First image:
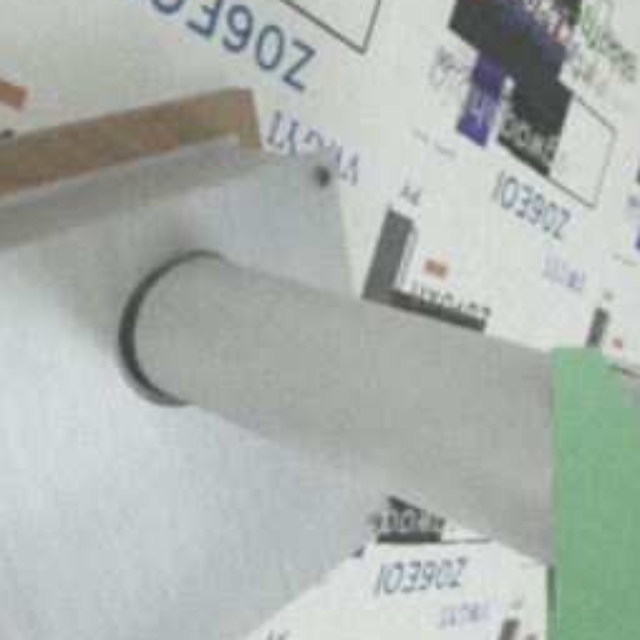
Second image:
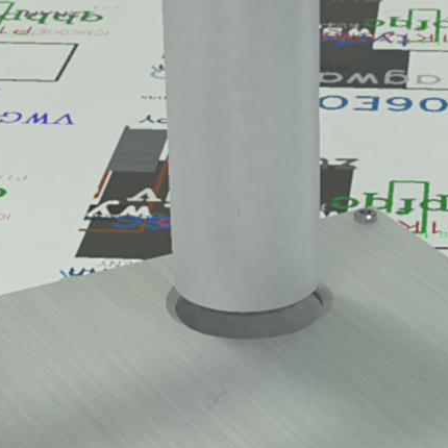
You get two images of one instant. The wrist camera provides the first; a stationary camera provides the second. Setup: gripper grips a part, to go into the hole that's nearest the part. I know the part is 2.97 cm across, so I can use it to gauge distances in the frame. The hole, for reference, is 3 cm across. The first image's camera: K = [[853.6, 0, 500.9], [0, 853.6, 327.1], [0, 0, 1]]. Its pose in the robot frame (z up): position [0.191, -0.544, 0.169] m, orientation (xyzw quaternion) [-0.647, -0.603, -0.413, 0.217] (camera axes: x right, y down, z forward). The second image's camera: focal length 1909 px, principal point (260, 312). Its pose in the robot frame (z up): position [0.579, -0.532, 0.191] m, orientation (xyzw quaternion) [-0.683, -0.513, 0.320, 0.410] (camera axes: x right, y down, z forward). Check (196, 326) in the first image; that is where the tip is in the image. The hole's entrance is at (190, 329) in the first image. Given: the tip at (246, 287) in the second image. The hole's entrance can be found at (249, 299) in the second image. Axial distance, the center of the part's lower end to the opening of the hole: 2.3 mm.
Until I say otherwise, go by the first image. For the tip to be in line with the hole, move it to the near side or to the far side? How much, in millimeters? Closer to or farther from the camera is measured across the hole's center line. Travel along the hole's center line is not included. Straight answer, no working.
Far side, 1 mm
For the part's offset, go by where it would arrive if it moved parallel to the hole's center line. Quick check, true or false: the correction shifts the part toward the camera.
False
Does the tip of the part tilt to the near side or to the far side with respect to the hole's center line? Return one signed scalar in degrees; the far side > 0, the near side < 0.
0
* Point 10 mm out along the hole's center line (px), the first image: (219, 340)
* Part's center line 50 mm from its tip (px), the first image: (365, 388)
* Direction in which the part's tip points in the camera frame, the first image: [-0.80, -0.22, 0.56]
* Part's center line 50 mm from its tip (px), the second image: (241, 52)
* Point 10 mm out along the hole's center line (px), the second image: (248, 255)
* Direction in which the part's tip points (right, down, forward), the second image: [0.02, 0.89, 0.46]
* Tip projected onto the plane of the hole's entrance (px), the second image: (247, 297)
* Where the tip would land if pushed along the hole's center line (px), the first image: (189, 323)
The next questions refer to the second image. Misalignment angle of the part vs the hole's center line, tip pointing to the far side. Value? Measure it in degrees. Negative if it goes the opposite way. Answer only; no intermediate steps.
0
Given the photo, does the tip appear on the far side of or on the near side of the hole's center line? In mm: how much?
Far side, 1 mm
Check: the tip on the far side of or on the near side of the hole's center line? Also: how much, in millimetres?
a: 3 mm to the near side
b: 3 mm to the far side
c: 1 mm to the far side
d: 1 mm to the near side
c
